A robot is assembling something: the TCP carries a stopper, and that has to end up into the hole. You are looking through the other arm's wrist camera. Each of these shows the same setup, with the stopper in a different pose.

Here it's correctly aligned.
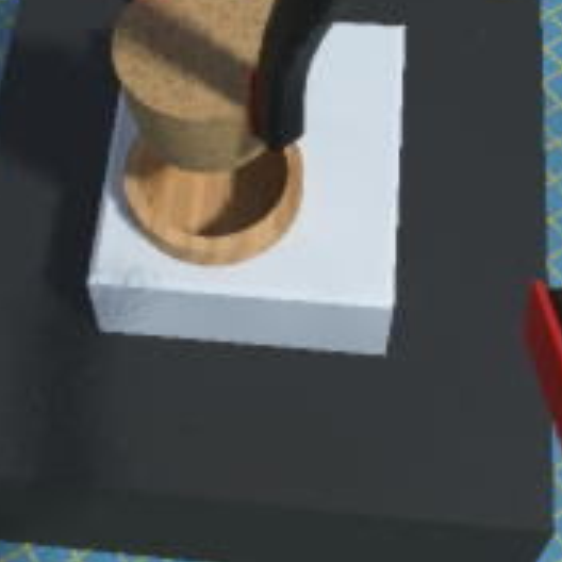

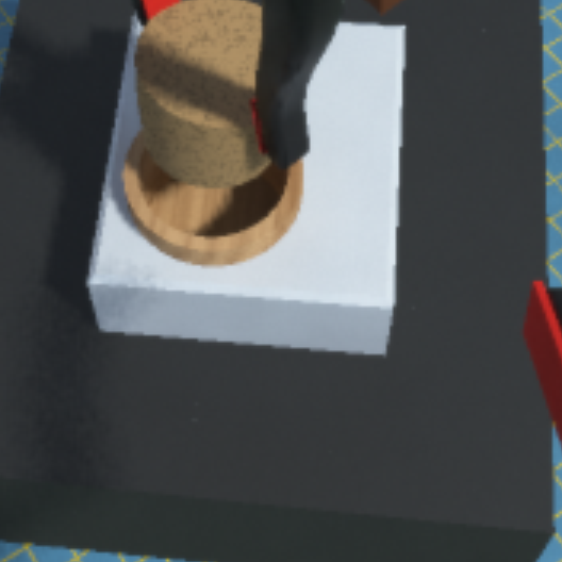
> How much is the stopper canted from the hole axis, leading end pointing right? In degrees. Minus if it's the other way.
-8

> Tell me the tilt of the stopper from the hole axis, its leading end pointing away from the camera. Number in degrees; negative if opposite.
-5
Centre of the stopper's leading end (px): [210, 133]
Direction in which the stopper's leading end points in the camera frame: [-0.07, 0.60, 0.80]

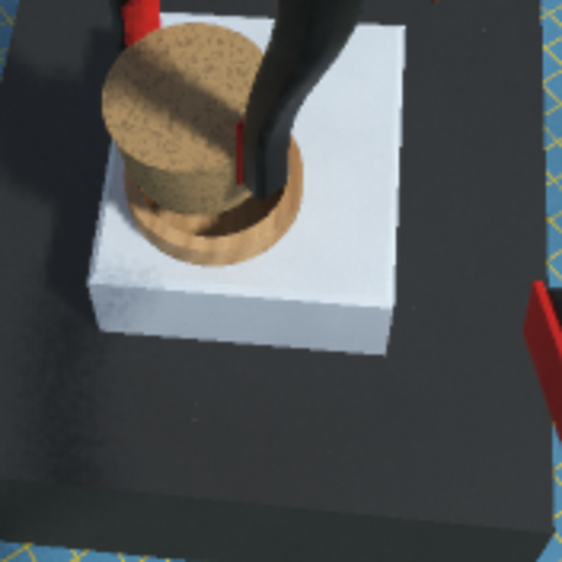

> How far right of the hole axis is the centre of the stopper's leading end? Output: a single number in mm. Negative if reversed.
-2.3

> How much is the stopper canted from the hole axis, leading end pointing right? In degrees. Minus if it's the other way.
3

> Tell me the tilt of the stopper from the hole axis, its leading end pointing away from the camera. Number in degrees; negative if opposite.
1
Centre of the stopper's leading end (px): [200, 155]
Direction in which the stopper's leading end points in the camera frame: [0.11, 0.50, 0.86]

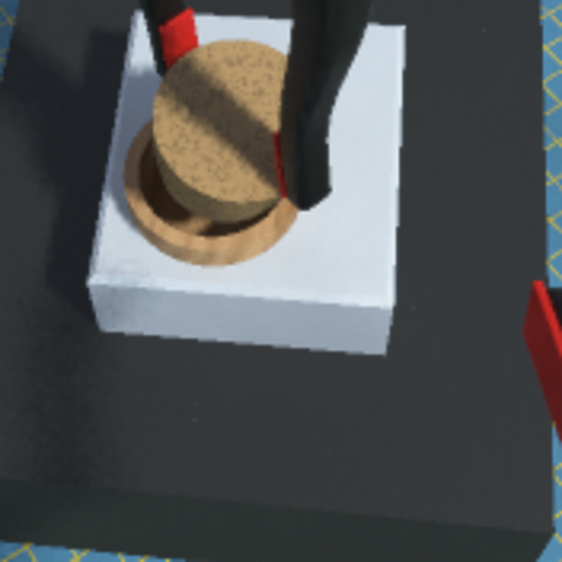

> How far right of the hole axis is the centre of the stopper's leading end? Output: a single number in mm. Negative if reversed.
2.6

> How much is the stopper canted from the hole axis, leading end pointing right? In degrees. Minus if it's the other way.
-8

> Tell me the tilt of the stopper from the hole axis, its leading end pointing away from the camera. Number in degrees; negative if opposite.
13
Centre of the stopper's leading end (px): [224, 158]
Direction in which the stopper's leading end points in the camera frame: [-0.09, 0.32, 0.94]
